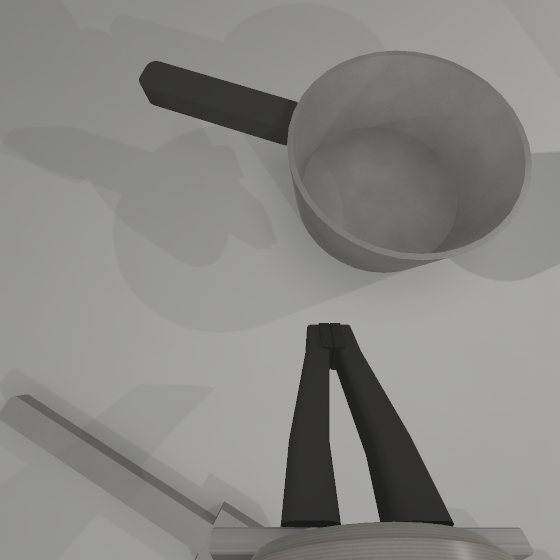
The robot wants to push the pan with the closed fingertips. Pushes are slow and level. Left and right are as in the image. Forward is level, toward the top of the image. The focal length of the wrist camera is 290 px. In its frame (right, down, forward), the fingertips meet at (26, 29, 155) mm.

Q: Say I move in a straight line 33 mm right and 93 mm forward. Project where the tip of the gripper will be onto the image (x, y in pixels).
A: (375, 180)

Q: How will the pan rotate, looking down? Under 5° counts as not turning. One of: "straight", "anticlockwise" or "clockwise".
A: straight

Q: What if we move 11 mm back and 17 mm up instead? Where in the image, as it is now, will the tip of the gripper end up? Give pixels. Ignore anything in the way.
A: (334, 357)

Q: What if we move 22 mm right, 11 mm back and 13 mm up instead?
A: (378, 355)
